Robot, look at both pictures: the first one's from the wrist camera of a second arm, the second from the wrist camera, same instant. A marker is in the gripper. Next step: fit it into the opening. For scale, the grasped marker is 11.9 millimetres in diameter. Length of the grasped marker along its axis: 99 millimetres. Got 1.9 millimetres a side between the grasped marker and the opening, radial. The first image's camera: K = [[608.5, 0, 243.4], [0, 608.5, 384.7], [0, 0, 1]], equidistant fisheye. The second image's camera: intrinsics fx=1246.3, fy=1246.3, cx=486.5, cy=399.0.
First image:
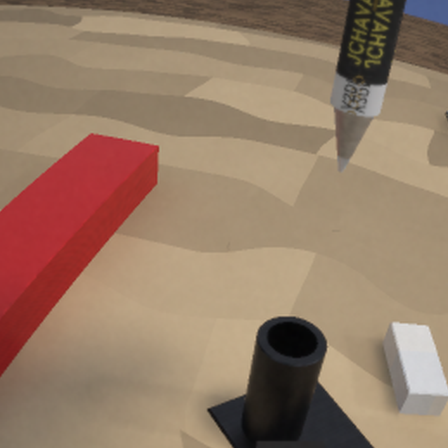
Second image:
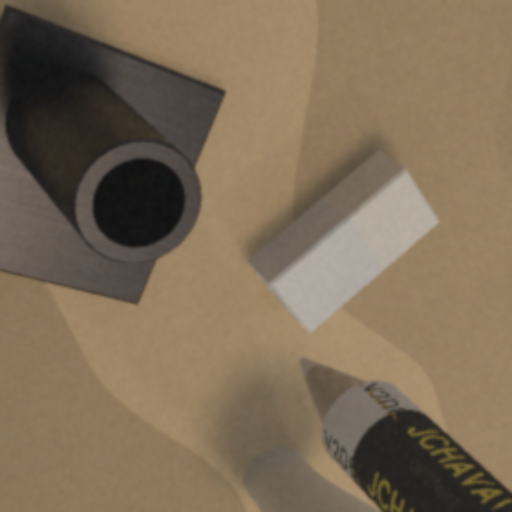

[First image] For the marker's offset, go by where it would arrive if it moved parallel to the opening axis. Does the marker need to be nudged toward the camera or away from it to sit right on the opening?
Toward it

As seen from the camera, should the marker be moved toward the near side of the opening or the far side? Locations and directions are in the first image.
near

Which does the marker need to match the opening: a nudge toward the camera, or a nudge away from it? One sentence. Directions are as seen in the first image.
It needs a nudge toward the camera.

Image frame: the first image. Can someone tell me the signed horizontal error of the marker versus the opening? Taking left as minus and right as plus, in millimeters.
+2.2 mm

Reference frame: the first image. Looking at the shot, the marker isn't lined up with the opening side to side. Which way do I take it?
Left

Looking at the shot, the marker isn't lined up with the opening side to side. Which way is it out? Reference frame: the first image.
Right
